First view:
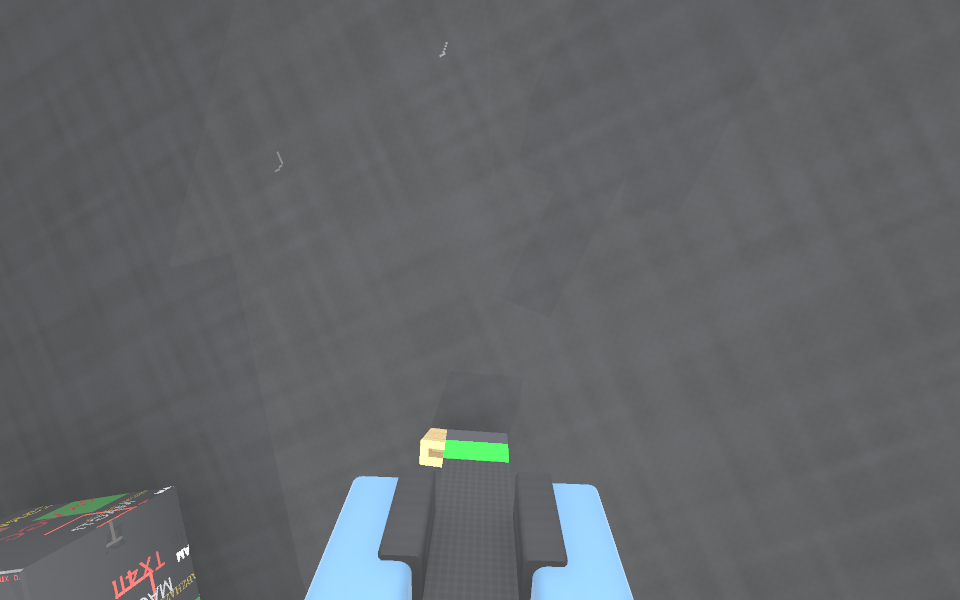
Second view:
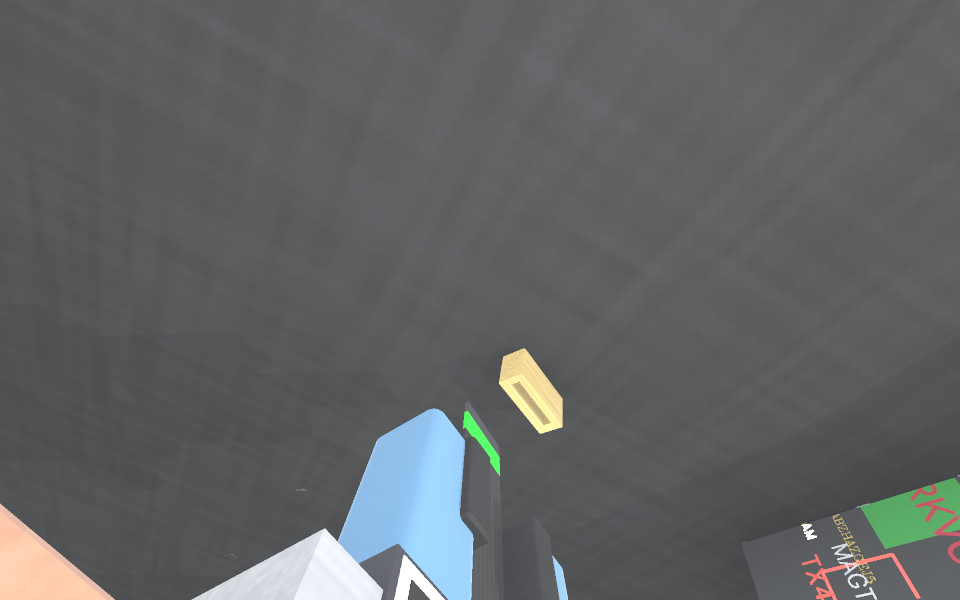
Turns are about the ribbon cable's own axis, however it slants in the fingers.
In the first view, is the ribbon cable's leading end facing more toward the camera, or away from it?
Away

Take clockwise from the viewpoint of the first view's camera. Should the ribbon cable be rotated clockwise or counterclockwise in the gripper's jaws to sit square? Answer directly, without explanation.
Counterclockwise

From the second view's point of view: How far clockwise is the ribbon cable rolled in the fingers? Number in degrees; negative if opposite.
2
